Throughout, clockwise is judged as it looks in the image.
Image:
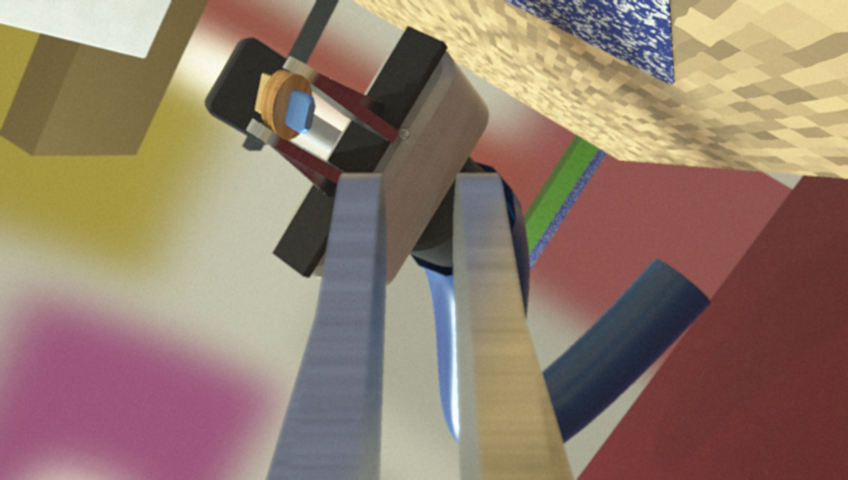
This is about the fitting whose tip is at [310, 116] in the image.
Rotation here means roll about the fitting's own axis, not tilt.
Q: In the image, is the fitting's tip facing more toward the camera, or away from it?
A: Toward

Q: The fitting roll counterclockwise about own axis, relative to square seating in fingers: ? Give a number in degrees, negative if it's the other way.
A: 19
